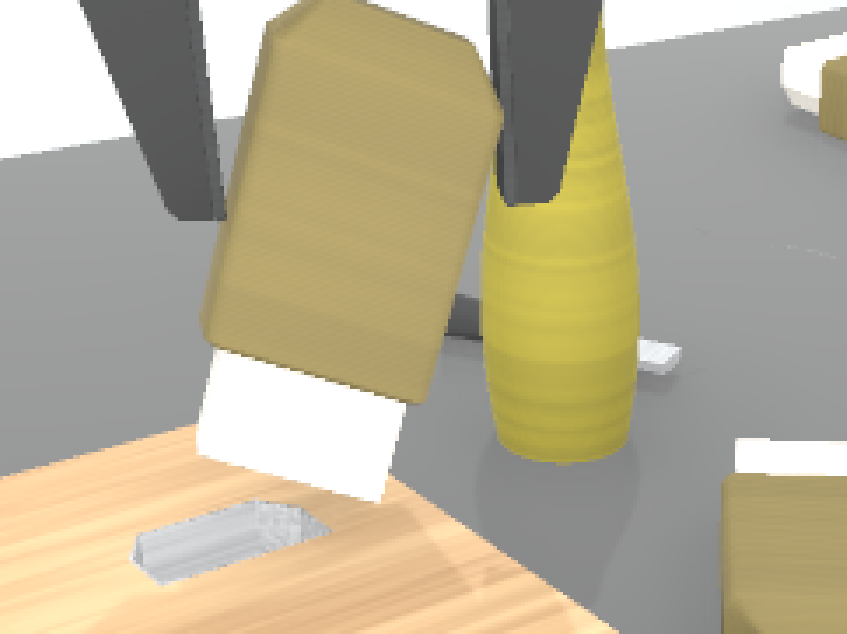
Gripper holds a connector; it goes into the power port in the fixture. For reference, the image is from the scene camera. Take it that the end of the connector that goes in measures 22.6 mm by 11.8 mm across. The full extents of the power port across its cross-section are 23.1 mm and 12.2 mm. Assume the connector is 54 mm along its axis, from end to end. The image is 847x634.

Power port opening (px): [222, 537]

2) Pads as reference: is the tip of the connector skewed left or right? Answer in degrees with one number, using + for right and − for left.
-20

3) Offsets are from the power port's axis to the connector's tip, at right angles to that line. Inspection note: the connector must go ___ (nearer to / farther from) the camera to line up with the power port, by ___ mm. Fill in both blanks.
Nearer to, 7.1 mm

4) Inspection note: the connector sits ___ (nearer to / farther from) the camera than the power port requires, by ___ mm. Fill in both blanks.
Farther from, 7.1 mm
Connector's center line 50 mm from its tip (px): [389, 54]
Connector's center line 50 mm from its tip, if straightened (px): [240, 46]

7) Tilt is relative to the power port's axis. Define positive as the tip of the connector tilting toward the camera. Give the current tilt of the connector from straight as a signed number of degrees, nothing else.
10

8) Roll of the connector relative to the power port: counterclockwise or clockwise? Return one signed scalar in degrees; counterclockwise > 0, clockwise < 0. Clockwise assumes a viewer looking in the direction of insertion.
-27
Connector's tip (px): [285, 466]
